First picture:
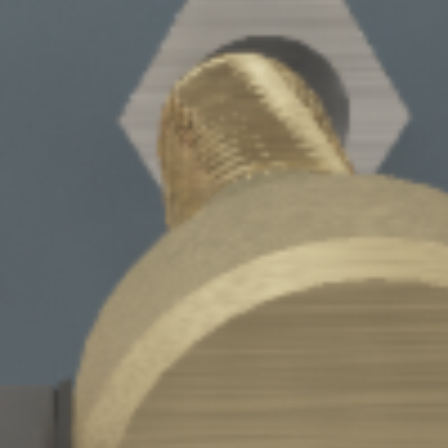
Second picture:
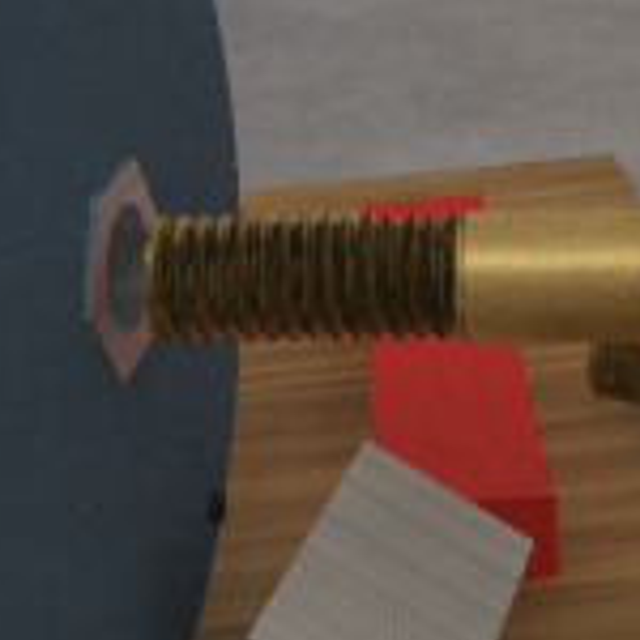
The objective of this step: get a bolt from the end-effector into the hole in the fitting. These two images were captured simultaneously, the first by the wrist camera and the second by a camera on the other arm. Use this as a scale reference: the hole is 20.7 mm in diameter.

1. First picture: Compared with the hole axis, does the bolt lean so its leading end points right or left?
Left

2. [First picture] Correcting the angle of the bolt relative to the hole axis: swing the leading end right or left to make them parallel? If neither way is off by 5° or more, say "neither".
neither

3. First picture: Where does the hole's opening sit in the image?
[264, 118]

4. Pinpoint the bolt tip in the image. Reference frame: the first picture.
[239, 132]

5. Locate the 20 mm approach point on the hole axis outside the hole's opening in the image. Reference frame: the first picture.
[274, 165]

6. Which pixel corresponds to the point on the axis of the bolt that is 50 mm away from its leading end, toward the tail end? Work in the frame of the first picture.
[287, 281]

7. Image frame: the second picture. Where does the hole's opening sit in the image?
[128, 269]

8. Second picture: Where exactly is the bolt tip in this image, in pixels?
[158, 278]

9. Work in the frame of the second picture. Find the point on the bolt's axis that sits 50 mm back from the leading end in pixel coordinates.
[486, 276]

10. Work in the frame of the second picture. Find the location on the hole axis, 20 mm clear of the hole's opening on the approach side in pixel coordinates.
[254, 270]

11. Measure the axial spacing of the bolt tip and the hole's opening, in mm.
6 mm

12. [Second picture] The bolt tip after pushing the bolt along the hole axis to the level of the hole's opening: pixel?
[122, 278]

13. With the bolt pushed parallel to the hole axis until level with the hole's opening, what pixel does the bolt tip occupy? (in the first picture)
[237, 119]
